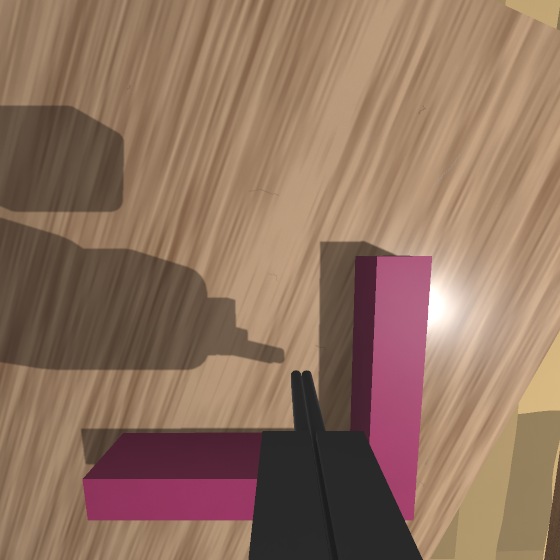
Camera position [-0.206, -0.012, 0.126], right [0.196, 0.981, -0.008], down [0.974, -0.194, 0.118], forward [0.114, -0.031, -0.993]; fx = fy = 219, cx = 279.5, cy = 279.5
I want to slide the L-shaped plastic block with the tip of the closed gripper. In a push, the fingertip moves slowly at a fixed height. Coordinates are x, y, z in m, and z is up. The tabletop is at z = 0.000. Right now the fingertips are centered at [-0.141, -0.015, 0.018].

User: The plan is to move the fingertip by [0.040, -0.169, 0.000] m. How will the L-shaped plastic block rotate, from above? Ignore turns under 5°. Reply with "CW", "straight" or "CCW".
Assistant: straight
